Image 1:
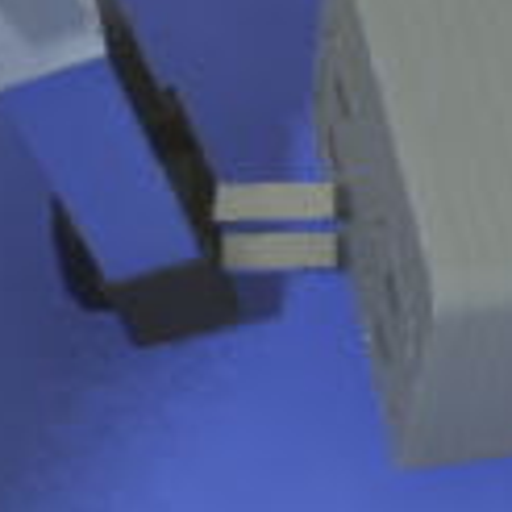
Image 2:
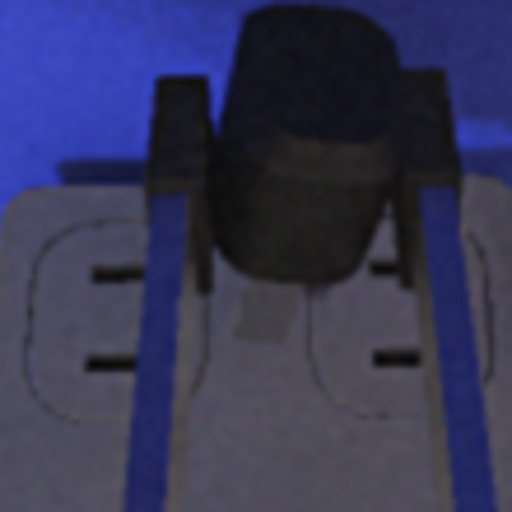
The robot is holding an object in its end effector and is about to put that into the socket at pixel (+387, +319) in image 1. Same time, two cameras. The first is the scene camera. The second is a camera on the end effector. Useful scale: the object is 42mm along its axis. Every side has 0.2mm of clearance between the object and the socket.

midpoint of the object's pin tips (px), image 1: (336, 227)
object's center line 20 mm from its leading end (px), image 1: (204, 231)
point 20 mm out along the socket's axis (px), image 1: (253, 337)
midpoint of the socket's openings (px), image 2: (117, 317)
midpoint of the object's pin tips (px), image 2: (257, 295)
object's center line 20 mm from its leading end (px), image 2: (287, 199)
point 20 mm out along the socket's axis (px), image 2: (95, 244)
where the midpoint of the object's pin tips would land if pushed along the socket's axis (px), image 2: (258, 308)
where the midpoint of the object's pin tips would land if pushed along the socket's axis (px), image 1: (361, 224)
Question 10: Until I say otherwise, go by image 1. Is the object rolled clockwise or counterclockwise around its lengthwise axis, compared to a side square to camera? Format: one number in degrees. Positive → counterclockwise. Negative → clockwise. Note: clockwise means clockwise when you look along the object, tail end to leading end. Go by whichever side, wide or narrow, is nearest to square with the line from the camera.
35.5
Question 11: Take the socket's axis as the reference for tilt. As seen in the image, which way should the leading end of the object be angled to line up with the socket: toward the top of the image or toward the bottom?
top
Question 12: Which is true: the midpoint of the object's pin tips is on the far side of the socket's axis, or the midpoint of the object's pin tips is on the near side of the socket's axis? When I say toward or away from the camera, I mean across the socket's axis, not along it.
far side
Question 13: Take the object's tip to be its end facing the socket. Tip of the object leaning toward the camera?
Yes
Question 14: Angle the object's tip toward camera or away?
away
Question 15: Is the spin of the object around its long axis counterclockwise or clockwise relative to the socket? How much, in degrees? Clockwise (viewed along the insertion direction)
0.0 degrees
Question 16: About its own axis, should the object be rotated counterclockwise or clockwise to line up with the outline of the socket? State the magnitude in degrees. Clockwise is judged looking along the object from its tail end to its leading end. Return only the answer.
0.0 degrees
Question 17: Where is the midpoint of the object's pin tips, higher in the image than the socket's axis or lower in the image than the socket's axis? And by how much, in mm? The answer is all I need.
14 mm higher
